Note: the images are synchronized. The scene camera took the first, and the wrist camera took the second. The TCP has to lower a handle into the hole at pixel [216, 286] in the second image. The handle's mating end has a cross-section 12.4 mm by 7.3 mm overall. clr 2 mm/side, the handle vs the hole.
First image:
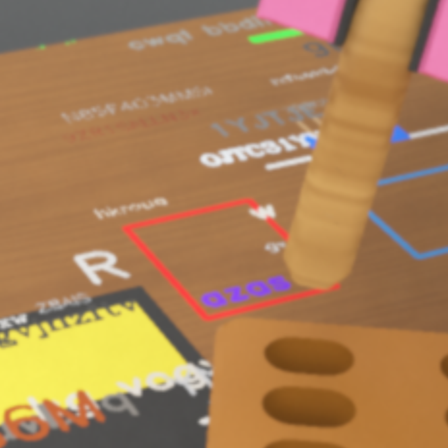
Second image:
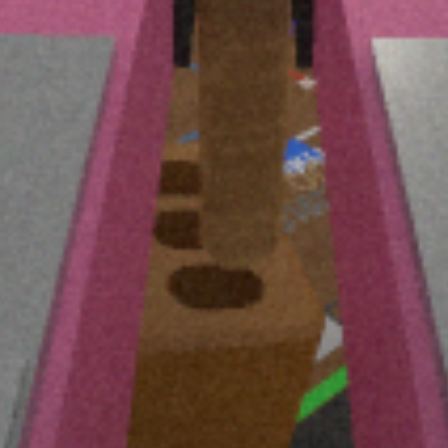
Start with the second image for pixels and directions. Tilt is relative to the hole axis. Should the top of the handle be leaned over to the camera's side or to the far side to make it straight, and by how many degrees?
To the far side, 2 degrees.

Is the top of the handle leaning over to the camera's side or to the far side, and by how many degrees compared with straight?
To the camera's side, 2 degrees.

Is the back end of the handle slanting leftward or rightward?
It slants leftward.
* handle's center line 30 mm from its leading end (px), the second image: (243, 94)

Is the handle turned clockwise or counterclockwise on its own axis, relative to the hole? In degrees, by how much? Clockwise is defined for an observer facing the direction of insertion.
clockwise, 3°

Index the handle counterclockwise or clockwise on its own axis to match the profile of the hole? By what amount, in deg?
counterclockwise, 3°

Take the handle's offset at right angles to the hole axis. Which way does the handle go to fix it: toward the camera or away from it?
Away from the camera, 6.0 mm.
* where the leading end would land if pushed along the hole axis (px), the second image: (230, 313)
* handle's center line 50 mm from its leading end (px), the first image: (383, 39)
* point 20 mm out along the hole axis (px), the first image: (319, 263)
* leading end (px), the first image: (311, 280)
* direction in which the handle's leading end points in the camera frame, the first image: [-0.17, 0.82, 0.55]
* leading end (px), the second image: (242, 258)
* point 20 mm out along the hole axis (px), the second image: (234, 191)
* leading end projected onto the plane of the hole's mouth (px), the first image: (306, 334)
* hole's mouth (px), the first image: (309, 356)
